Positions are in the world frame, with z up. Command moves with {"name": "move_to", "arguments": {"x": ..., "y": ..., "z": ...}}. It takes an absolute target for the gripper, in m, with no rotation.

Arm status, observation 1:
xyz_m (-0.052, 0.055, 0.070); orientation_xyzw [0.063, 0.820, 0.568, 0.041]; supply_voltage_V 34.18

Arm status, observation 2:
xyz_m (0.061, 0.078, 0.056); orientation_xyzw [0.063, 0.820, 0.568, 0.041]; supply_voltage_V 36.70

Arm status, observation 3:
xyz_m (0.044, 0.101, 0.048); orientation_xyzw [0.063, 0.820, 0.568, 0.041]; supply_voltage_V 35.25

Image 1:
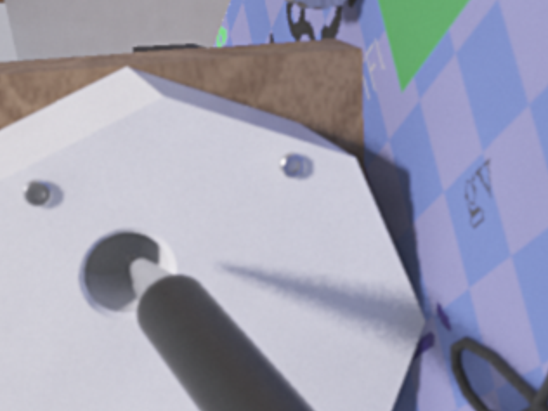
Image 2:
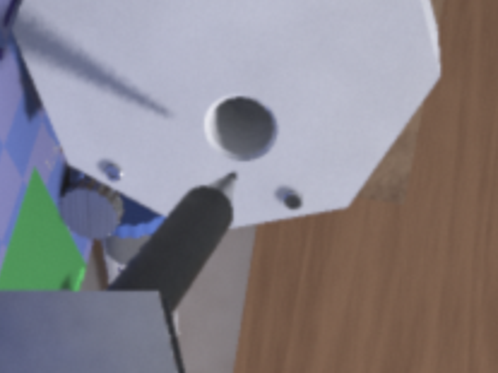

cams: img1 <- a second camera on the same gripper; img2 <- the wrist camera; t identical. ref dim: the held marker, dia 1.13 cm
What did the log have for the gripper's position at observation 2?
(0.061, 0.078, 0.056)

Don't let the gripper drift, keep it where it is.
{"name": "move_to", "arguments": {"x": 0.044, "y": 0.101, "z": 0.048}}
